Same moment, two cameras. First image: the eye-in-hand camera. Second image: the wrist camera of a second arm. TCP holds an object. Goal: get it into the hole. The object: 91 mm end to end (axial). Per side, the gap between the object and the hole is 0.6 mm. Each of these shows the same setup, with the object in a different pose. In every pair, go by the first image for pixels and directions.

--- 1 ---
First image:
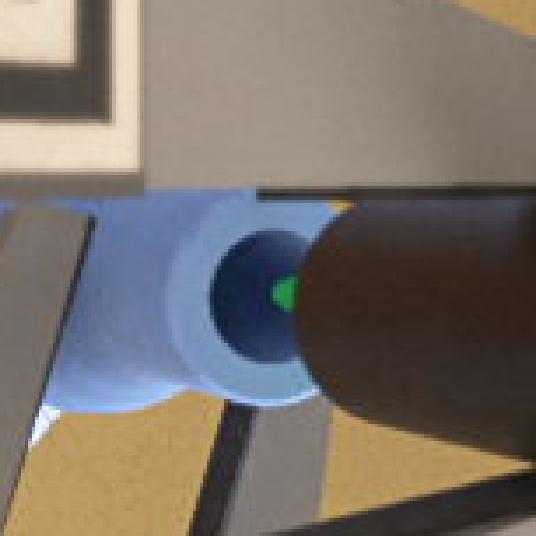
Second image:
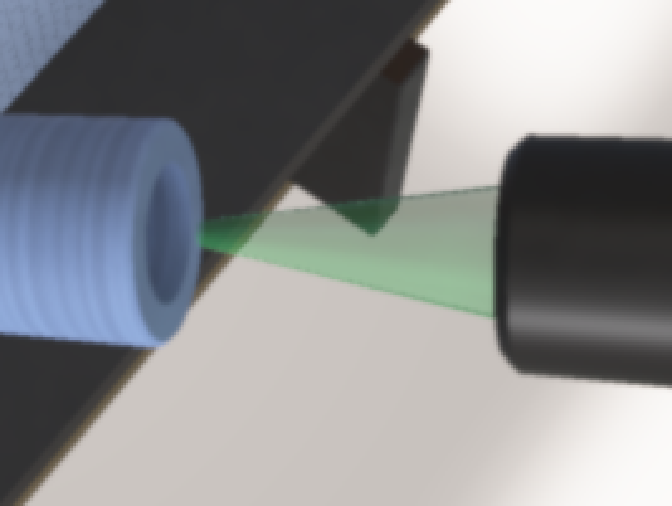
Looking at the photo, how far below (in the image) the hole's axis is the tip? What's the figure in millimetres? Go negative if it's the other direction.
-0.4
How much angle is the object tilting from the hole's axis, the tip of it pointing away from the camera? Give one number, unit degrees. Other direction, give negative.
0
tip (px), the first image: [284, 292]
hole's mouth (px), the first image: [274, 297]
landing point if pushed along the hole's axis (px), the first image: [274, 291]
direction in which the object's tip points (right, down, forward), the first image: [-0.48, 0.00, 0.88]
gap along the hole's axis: 2.2 mm

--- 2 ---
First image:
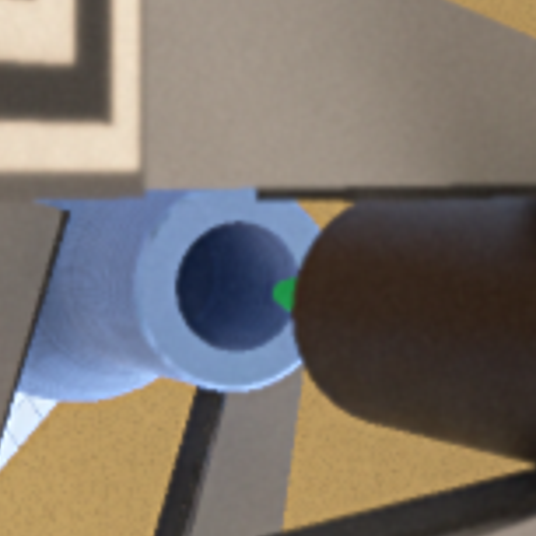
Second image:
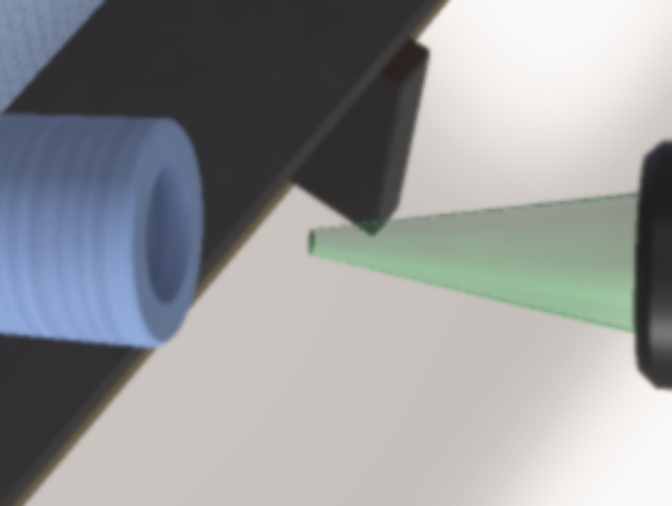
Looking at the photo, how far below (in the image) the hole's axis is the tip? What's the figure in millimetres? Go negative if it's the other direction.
0.0
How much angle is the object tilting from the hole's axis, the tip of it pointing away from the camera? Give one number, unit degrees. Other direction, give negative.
0
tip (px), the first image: [284, 292]
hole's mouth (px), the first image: [238, 286]
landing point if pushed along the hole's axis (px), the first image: [238, 286]
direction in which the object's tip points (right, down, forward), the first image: [-0.48, 0.00, 0.88]
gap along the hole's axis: 10.0 mm
